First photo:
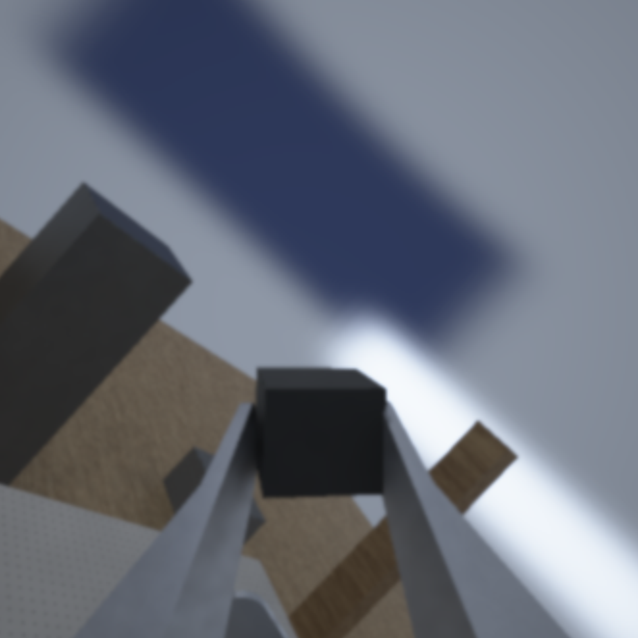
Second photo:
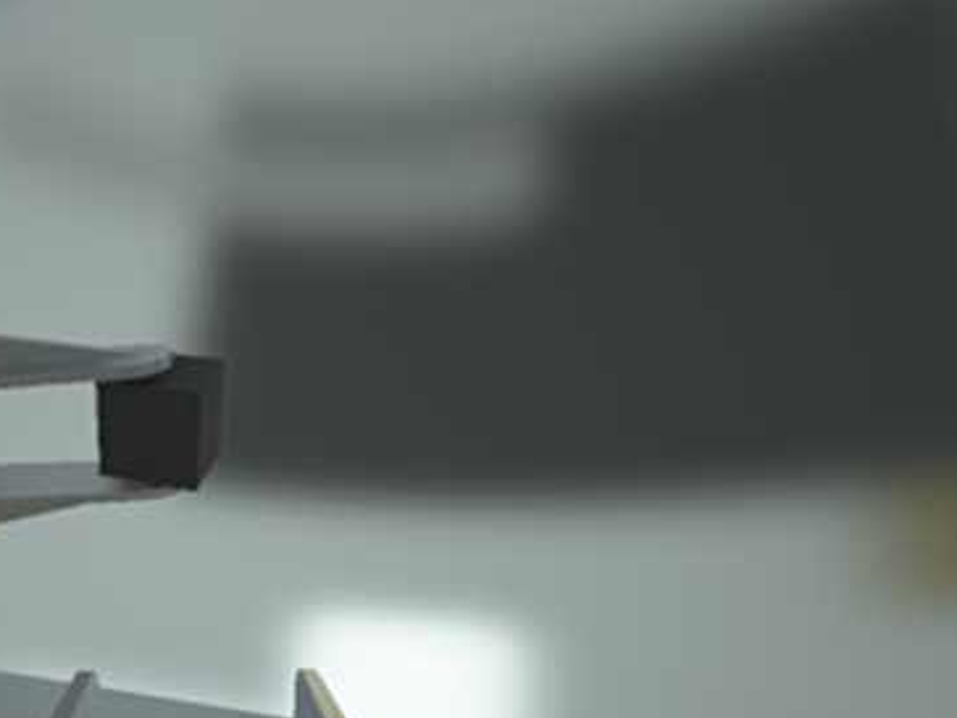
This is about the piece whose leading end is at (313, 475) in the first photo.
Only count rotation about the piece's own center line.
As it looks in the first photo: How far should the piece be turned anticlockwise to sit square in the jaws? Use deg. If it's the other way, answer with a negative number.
-10
